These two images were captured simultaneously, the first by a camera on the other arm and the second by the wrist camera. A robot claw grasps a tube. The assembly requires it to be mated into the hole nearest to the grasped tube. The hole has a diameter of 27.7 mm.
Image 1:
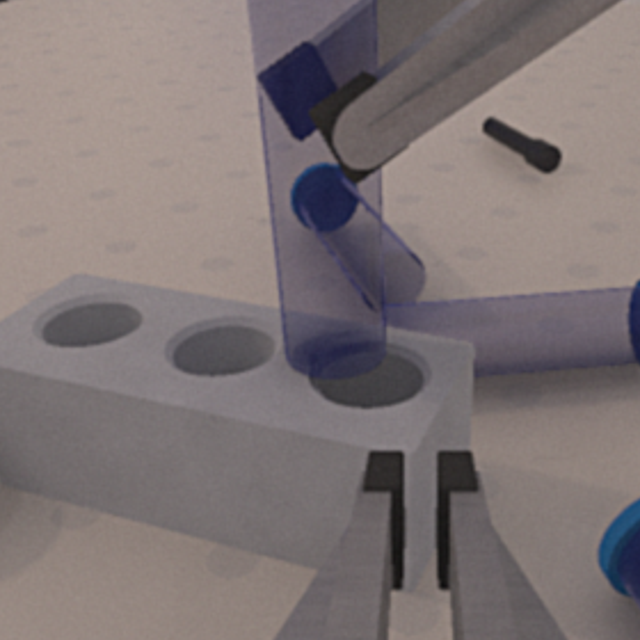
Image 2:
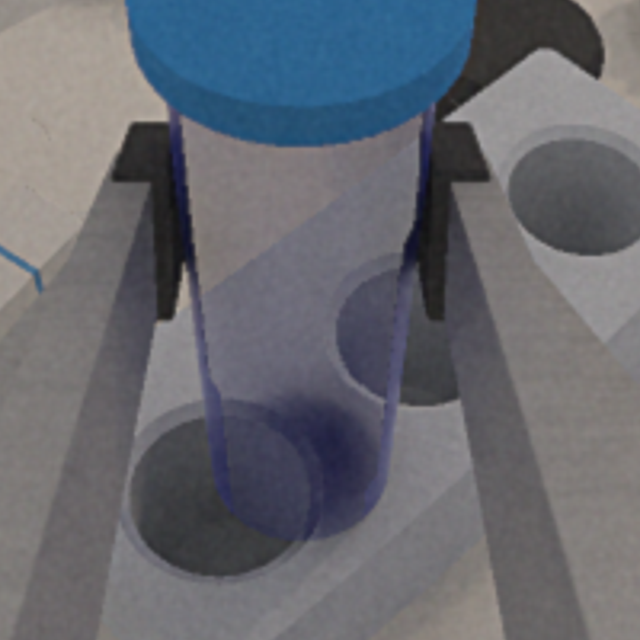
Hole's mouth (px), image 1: (370, 373)
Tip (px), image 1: (336, 354)
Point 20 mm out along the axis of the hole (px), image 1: (367, 304)
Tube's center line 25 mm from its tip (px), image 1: (330, 269)
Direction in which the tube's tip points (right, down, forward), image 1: [0.00, 0.83, 0.56]
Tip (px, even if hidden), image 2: (300, 464)
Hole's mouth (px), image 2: (218, 488)
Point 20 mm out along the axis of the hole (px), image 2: (210, 426)
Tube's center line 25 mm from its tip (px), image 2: (300, 382)
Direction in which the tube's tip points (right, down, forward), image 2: [0.00, 0.73, 0.69]
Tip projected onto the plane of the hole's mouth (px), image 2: (300, 464)
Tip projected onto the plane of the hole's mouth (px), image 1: (336, 355)
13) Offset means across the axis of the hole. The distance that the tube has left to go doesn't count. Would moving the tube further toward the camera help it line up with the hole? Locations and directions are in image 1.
Yes
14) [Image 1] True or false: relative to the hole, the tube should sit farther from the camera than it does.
False
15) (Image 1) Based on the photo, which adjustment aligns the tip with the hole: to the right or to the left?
Right
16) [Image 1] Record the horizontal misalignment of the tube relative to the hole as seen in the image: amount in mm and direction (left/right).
9 mm left
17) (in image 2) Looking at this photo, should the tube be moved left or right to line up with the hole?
It should be moved left.
